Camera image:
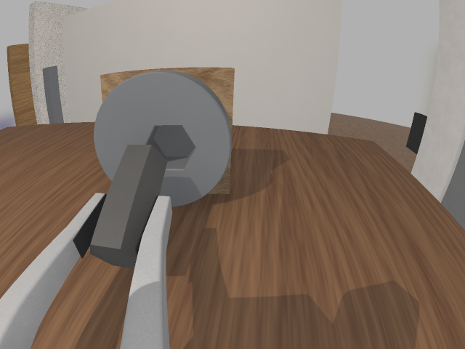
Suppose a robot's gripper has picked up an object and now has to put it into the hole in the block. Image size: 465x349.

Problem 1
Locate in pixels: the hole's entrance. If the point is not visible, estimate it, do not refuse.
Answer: (169, 148)
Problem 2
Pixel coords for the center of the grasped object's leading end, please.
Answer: (144, 160)
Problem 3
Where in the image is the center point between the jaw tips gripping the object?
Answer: (132, 203)
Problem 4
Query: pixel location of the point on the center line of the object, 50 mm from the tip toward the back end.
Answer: (119, 243)
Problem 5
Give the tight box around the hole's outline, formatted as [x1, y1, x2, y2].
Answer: [145, 126, 194, 169]
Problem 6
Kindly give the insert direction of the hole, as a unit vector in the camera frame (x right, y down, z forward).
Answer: [-0.04, -0.47, 0.88]
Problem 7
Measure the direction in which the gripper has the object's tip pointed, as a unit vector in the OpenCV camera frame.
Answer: [-0.01, -0.75, 0.66]
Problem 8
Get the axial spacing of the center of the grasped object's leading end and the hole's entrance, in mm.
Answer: 13.4 mm
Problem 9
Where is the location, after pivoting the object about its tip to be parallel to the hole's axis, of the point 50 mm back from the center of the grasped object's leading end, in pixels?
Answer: (107, 215)
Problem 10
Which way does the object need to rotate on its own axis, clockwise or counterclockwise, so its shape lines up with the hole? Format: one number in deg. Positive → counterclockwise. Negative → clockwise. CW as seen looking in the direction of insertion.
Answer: 0
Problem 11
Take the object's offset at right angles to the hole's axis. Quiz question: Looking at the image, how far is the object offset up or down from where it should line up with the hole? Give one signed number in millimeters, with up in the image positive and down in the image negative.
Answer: -1.4 mm
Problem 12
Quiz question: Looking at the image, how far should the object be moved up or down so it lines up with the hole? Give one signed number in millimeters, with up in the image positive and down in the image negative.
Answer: +1.4 mm
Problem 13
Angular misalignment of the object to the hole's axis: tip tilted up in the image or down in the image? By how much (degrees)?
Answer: up, 21°
